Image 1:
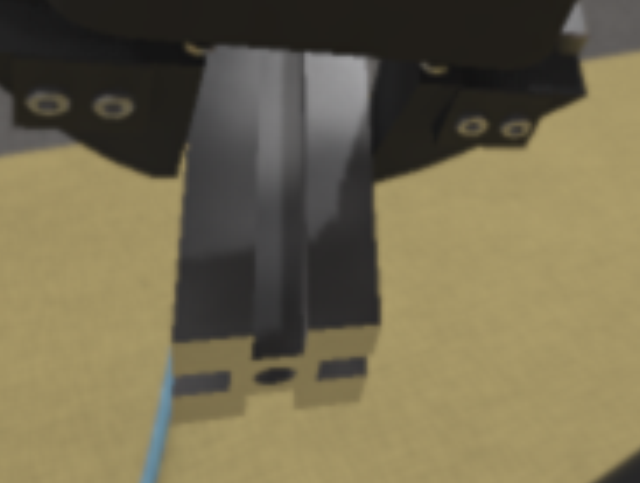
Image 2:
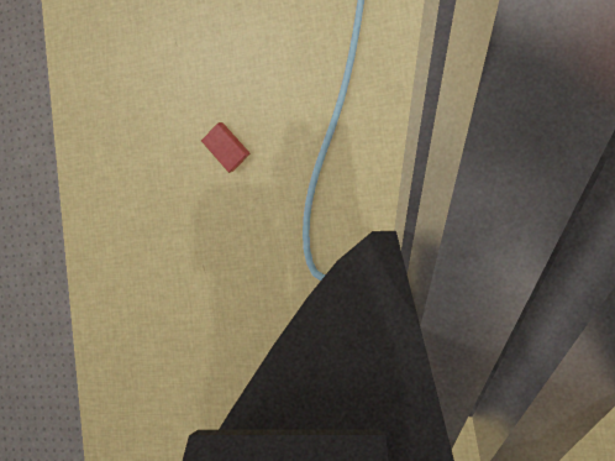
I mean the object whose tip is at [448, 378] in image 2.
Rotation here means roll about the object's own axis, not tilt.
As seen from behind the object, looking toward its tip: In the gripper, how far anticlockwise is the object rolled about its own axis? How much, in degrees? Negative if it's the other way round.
-5

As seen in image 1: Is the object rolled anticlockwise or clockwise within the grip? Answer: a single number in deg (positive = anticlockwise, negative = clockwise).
5

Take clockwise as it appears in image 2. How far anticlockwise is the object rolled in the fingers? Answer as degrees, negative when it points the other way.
-5

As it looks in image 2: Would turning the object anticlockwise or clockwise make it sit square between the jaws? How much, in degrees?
5 deg anticlockwise
